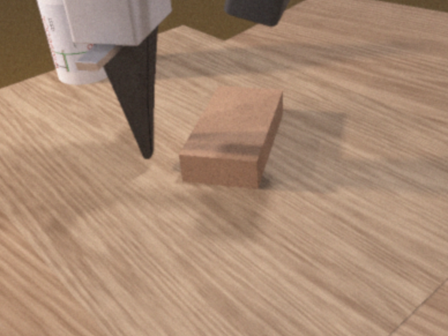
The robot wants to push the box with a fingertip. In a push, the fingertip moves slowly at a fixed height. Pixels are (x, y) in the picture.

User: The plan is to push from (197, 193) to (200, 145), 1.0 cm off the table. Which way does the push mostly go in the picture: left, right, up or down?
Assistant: up

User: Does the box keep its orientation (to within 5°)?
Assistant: No.
